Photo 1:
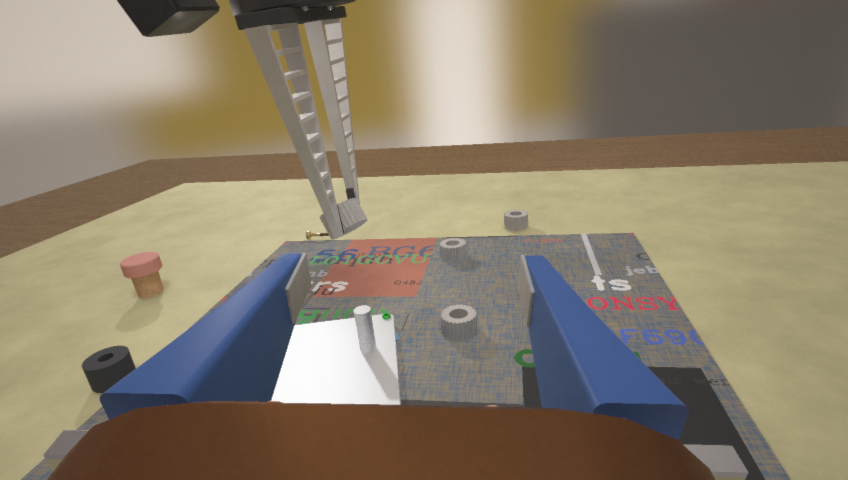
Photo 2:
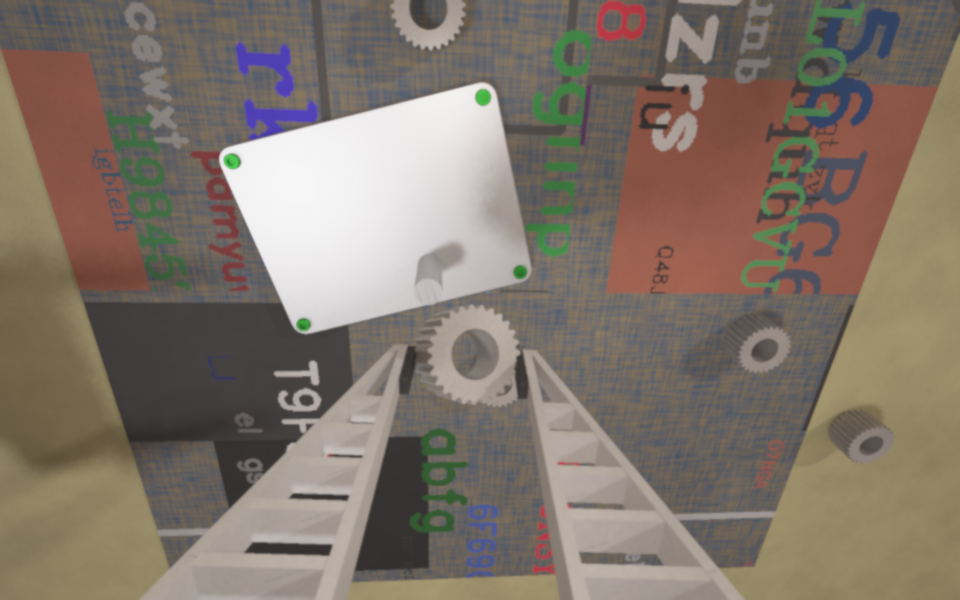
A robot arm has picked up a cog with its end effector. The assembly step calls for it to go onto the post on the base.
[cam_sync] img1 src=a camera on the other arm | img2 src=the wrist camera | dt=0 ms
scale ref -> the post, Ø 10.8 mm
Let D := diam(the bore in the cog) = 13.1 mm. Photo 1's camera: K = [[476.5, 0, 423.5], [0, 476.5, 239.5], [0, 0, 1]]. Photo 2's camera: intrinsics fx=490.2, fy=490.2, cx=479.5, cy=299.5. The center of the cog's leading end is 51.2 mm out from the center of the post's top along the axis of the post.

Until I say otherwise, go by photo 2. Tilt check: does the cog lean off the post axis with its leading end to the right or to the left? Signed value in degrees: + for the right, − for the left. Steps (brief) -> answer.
Leading end at (456, 353)
10 mm back along its center line: (468, 354)
If it were straight, that would be at (457, 373)
The difference has a component of 11.4 px to the right
At about 3.78 px/mm, that's 11.4 / 3.78 = 3.0 mm
Its tail end leans asin(3.0 / 10) = 17° that way, so its leading end points to the left
Final answer: -17

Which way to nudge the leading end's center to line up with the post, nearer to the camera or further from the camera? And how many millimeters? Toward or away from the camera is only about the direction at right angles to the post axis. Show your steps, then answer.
Photo 2: leading end at (456, 353), post at (428, 292)
Photo 1: leading end at (349, 229), post at (362, 309)
Let g be the gap along the axis, d the offset away from photo 2's camera, and s the offset to the right in photo 2
s ≈ 9.4 mm
In photo 2 it looks 16.8 mm out along the axis: 0.4 g + 0.92 d - 0.06 s = 16.8
In photo 1 it looks 49.5 mm out along the axis: 0.87 g - 0.18 d + 0.45 s = 49.5
Solving: g = 51.3 mm, d = -3.4 mm
Final answer: further, 3.4 mm

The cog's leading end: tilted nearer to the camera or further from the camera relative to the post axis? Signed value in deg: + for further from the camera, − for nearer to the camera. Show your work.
Leading end at (456, 353)
10 mm back along its center line: (468, 354)
If it were straight, that would be at (457, 373)
The difference has a component of 15.5 px nearer to the camera
At about 3.25 px/mm, that's 15.5 / 3.25 = 4.8 mm
Its tail end leans asin(4.8 / 10) = 29° that way, so its leading end points further from the camera
Final answer: +29
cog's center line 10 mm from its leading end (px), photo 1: (341, 215)
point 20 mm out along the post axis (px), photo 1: (357, 281)
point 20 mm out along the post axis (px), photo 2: (426, 315)
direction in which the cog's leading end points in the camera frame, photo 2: [-0.38, 0.09, 0.92]
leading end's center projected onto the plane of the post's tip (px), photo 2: (453, 284)
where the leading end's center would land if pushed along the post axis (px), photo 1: (361, 302)

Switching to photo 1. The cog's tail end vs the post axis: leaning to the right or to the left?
left

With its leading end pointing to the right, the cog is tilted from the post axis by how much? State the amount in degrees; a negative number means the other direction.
+20
